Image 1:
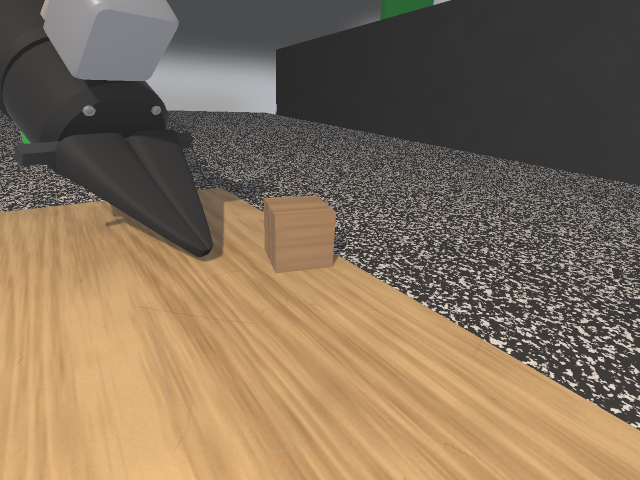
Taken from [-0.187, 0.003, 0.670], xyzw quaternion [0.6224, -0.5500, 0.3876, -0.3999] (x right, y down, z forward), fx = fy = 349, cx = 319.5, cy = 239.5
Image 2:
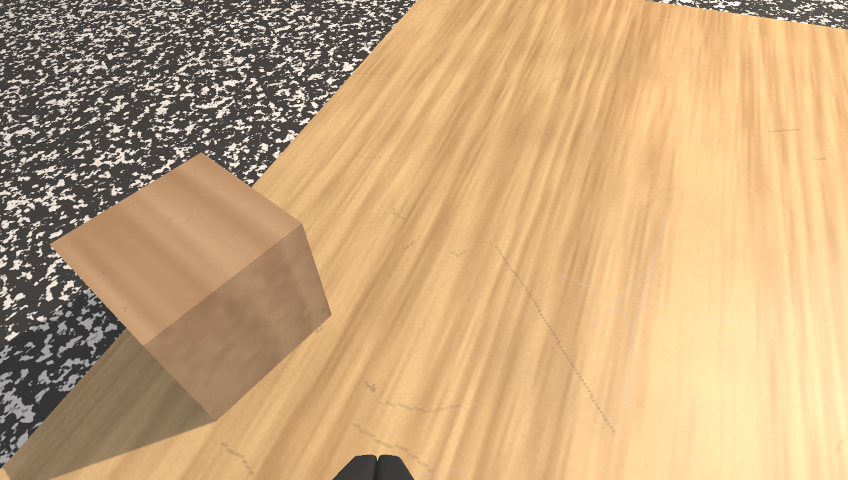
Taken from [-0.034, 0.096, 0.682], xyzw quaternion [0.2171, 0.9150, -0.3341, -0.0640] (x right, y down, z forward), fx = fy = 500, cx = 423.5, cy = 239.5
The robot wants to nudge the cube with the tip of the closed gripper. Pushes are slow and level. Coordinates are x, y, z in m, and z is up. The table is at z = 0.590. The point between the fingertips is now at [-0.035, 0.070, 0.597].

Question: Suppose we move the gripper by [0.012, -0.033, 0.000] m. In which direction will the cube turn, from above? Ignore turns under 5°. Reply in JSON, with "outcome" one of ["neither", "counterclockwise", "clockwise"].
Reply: {"outcome": "neither"}
